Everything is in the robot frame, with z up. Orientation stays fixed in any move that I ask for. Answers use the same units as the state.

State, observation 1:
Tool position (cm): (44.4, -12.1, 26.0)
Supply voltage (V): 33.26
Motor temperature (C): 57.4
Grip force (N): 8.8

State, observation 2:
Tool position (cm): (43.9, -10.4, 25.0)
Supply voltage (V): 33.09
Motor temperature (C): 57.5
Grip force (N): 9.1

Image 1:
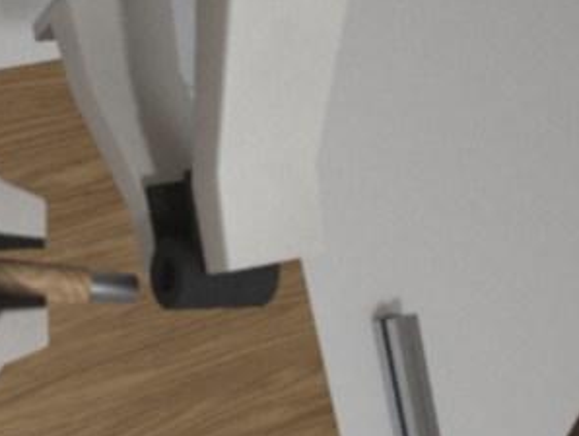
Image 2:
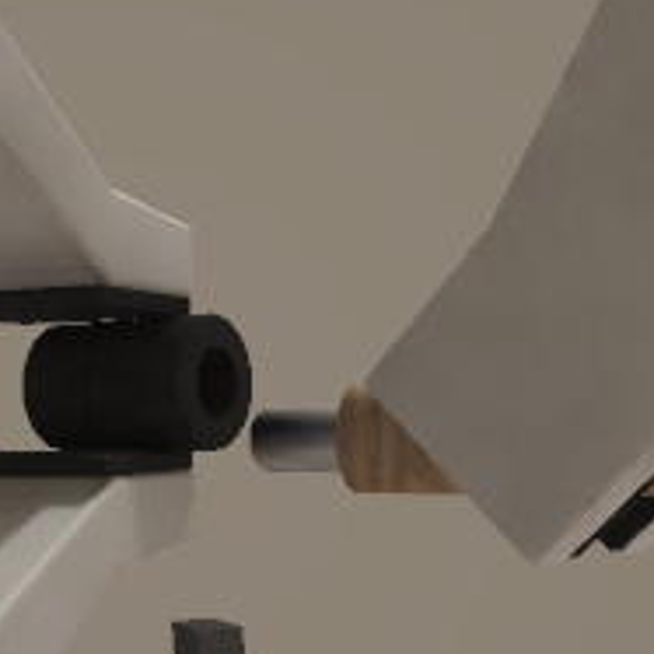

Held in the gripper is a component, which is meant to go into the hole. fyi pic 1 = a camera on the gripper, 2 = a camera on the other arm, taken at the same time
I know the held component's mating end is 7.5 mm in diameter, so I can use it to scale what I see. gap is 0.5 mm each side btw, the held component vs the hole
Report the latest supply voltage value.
33.09 V
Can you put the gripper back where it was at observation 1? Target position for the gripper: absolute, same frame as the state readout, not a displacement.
(44.4, -12.1, 26.0)
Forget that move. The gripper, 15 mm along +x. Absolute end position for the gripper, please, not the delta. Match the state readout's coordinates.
(45.4, -10.4, 25.0)
